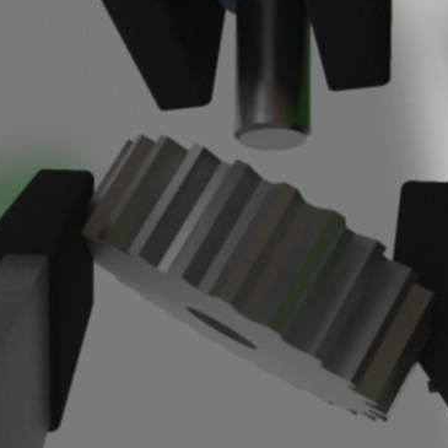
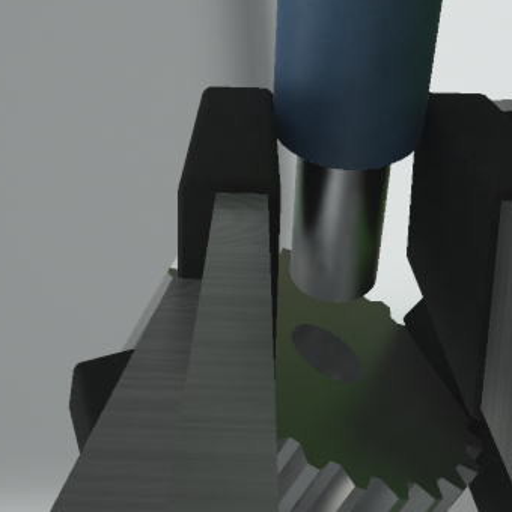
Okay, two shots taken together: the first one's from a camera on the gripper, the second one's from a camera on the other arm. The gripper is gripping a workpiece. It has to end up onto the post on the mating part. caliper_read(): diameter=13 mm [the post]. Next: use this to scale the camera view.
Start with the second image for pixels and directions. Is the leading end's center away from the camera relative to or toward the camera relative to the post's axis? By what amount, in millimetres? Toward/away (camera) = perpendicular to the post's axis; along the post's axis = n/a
0.3 mm away
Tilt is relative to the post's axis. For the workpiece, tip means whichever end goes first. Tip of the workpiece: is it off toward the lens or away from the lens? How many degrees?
Away from the lens, 14°
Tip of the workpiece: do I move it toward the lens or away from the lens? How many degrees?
Toward the lens, 14°
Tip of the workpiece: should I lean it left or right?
Left.
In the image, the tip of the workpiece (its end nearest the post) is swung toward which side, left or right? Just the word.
right
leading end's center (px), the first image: (274, 236)
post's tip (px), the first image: (272, 140)
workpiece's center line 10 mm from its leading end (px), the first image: (244, 288)
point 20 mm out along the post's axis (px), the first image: (272, 256)
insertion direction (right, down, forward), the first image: [0.03, -0.98, 0.20]
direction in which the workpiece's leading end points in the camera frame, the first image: [0.51, -0.84, 0.16]
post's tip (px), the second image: (332, 276)
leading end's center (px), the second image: (327, 352)
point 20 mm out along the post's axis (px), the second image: (324, 368)
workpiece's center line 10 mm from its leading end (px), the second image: (296, 397)
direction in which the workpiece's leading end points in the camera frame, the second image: [0.47, -0.80, -0.36]
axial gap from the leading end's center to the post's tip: 16.6 mm
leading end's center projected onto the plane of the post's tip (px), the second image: (335, 275)
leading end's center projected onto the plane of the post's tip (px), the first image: (274, 140)
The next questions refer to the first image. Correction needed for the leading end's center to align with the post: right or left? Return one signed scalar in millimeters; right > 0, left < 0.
-0.4
